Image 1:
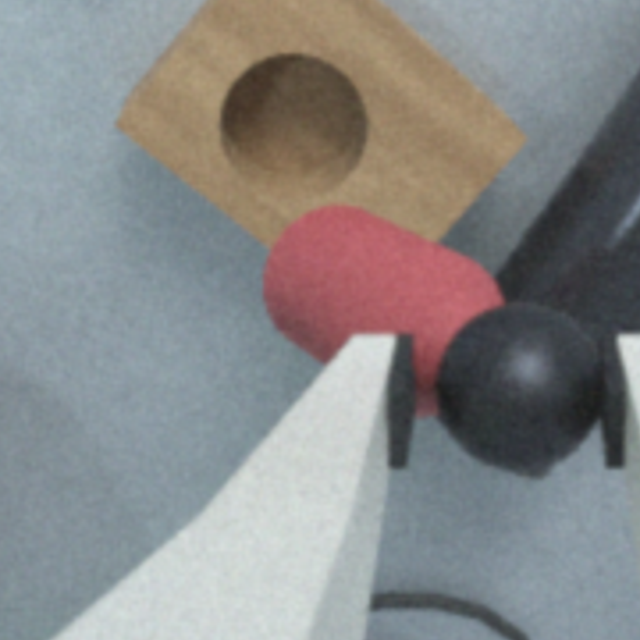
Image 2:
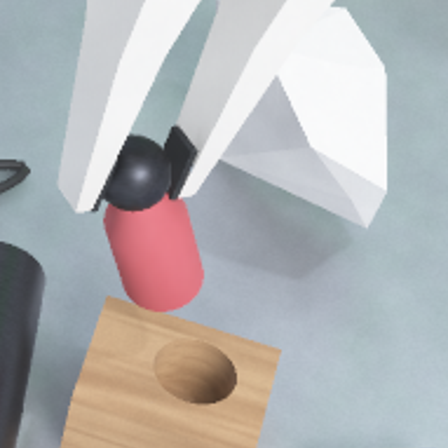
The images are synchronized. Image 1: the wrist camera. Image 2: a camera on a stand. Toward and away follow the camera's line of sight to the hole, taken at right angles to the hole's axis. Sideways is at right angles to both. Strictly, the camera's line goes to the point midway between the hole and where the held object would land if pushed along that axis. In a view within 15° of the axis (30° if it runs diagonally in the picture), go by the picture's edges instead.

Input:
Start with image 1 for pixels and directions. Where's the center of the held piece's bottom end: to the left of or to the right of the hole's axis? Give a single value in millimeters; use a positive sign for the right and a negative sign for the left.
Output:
3.4
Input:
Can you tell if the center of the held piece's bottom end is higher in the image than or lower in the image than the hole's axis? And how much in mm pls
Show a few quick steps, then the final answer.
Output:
Leading end at (332, 278), hole at (294, 128)
Gap along the axis ≈ 18.6 mm
Pushed straight in, it lands at (324, 239)
Its miss has a component of 112.2 px toward the bottom of the picture
Scale that way ≈ 7.08 px/mm
Offset = 112.2 / 7.08 = 15.8 mm
Answer: Lower, 15.8 mm
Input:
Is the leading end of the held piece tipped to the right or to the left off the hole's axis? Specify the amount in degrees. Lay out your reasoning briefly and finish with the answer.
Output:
Leading end at (332, 278)
50 mm back along its center line: (539, 398)
If it were straight, that would be at (361, 431)
The difference has a component of 182.7 px to the right
At about 10.03 px/mm, that's 182.7 / 10.03 = 18.2 mm
Its rear end leans asin(18.2 / 50) = 21° that way, so its leading end points to the left
Answer: Left, 21°
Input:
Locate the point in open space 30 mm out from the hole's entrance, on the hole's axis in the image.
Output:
(302, 179)
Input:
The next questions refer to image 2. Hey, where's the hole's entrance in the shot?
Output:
(195, 371)
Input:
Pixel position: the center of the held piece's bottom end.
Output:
(163, 277)
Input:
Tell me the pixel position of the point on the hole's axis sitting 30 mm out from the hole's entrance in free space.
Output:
(218, 290)
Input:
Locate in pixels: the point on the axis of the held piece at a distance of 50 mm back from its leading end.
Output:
(129, 163)
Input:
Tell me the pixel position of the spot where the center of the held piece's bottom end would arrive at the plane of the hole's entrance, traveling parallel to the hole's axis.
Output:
(150, 327)
